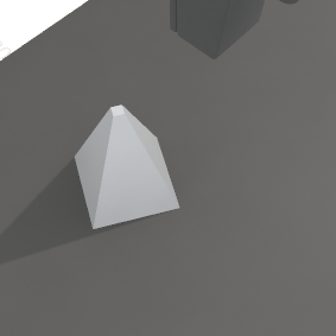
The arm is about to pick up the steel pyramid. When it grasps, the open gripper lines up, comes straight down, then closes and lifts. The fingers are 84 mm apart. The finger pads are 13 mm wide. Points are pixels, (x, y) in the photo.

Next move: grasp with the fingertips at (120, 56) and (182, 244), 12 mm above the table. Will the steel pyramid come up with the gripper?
Yes.
